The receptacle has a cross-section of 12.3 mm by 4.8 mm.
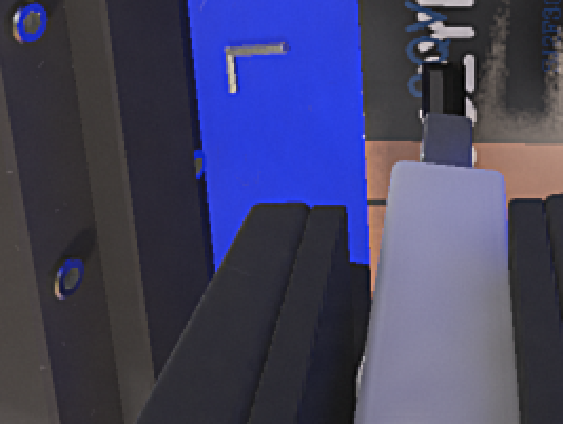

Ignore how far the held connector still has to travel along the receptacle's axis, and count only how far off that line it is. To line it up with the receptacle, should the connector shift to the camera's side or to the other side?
the camera's side
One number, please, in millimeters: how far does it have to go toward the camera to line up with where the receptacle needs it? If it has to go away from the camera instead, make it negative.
+1 mm
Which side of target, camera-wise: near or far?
Far.
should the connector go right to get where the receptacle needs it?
no
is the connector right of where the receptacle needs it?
yes
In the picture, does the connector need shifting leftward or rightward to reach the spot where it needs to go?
It needs shifting leftward.
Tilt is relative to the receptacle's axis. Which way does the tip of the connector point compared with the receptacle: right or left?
Left
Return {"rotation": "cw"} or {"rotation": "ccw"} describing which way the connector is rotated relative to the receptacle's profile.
{"rotation": "cw"}
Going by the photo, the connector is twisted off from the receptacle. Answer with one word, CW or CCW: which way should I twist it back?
CCW
